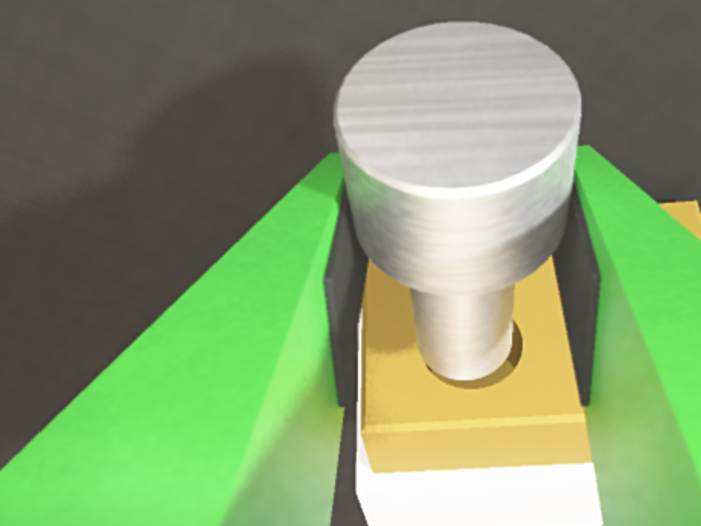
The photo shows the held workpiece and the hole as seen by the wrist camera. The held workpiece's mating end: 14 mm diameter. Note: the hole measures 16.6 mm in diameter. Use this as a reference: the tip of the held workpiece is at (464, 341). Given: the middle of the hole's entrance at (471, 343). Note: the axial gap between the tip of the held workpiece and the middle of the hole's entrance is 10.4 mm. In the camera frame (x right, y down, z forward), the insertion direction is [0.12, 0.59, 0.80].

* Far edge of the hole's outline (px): (468, 301)
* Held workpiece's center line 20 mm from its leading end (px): (461, 263)
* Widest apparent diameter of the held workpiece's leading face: 79 px
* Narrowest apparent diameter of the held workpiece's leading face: 68 px
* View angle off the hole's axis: 31 deg
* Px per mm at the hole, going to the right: 6.2
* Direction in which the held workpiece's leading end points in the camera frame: [0.10, 0.58, 0.81]
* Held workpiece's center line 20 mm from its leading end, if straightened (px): (458, 261)
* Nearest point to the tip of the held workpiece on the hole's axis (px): (469, 308)
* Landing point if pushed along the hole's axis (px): (466, 375)

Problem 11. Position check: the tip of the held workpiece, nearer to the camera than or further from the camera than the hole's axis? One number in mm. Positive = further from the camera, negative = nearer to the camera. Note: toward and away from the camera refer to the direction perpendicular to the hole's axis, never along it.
-5.8

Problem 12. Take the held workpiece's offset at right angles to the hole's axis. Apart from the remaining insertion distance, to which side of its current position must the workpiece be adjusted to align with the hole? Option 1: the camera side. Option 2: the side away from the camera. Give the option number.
2

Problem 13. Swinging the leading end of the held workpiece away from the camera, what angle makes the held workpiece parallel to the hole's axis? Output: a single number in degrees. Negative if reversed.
-1

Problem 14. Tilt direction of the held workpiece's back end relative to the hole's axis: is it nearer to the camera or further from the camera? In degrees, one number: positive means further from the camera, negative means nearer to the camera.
-1
